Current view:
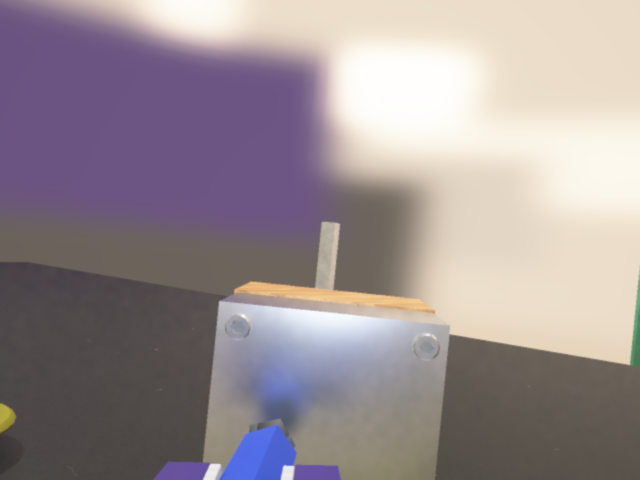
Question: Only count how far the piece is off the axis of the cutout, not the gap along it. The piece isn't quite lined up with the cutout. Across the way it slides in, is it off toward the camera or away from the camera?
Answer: toward
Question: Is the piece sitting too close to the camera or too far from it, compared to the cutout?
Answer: Too close
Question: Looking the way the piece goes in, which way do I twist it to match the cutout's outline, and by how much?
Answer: Clockwise, 5.3°
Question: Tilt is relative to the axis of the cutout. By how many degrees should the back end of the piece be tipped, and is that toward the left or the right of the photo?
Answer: 2.0°, toward the right.
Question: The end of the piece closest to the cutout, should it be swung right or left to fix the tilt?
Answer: It should be swung left.
